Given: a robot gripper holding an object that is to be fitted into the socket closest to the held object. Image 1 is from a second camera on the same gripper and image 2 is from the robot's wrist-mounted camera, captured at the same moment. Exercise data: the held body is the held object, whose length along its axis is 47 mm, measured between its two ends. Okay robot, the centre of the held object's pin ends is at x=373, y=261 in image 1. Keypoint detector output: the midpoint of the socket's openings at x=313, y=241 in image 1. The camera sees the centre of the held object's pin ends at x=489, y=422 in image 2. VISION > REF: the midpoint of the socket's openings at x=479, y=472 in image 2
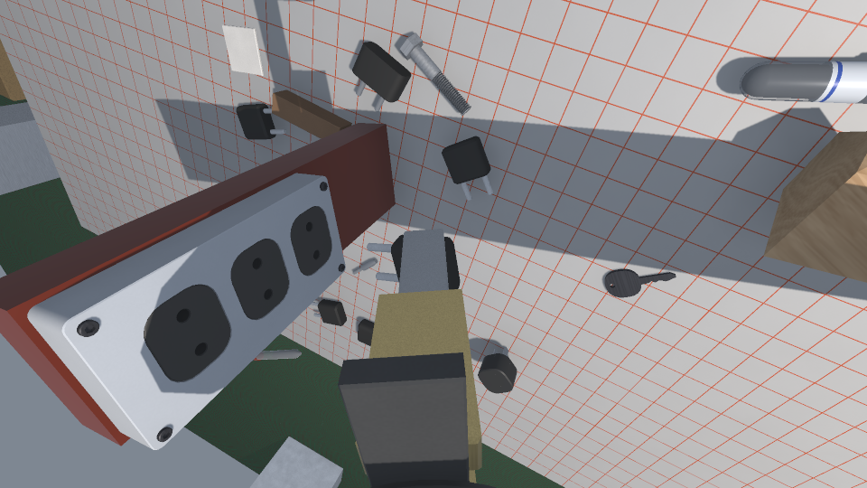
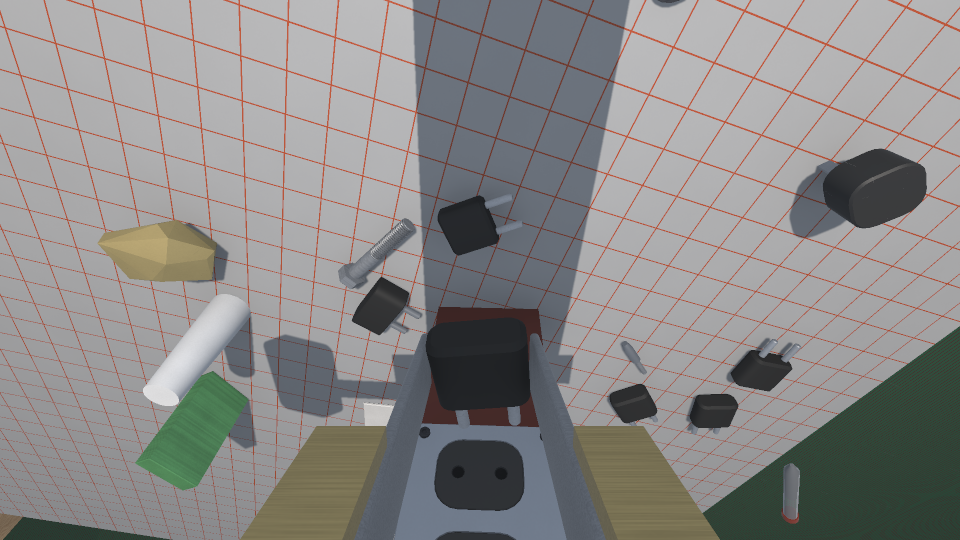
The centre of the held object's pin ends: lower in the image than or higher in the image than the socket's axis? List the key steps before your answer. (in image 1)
Leading end at x=373, y=261, socket at x=313, y=241
Gap along the axis ≈ 41.8 mm
Pushed straight in, it lands at x=310, y=249
Its miss has a component of 8.7 px down in the image
Scale that way ≈ 1.72 px/mm
Offset = 8.7 / 1.72 = 5.1 mm
Final answer: lower

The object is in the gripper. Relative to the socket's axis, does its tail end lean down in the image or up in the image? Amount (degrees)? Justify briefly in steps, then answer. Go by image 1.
Leading end at x=373, y=261
30 mm back along its center line: x=422, y=266
If it were straight, that would be at x=423, y=271
The difference has a component of 5.3 px up in the image
At about 1.96 px/mm, that's 5.3 / 1.96 = 2.7 mm
Its tail end leans asin(2.7 / 30) = 5° that way, so its leading end points down in the image
Final answer: 5° up

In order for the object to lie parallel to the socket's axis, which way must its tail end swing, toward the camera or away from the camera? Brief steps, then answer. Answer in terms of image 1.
If it were straight, the object would be seen about 61° from end-on
It's seen about 57° from end-on
Its tail end leans 61 - 57 = 4° toward the camera, so its leading end points away from the camera
Final answer: away

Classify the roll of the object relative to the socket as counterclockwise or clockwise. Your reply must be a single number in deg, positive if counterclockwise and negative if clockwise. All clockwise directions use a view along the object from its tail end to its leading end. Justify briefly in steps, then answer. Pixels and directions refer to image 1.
Across its leading end, its midline runs from x=367, y=243 to x=378, y=278
Matched to the socket, that would run from x=367, y=243 to x=377, y=279
So it's rolled about 2° counterclockwise
Final answer: 2
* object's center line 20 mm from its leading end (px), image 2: x=484, y=388
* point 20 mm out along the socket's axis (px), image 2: x=479, y=446
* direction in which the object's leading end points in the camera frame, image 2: [0.11, 0.82, 0.57]
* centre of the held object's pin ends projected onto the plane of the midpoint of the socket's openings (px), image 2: x=488, y=480
